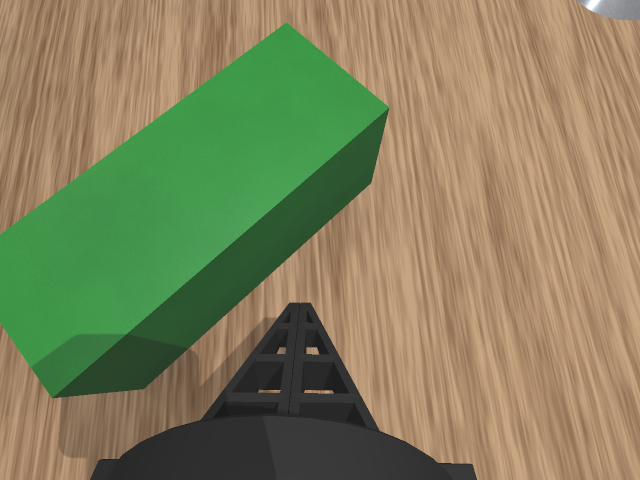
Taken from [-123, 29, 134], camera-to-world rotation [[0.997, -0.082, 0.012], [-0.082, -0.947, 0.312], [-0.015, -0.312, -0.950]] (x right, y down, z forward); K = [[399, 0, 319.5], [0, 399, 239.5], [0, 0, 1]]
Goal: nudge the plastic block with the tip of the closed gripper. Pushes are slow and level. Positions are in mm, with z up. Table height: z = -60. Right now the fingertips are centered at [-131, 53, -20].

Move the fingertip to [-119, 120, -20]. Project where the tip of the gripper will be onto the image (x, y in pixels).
[316, 151]

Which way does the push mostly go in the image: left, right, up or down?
up

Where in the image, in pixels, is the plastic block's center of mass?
[211, 214]

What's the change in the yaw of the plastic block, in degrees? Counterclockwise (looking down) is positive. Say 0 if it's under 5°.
13
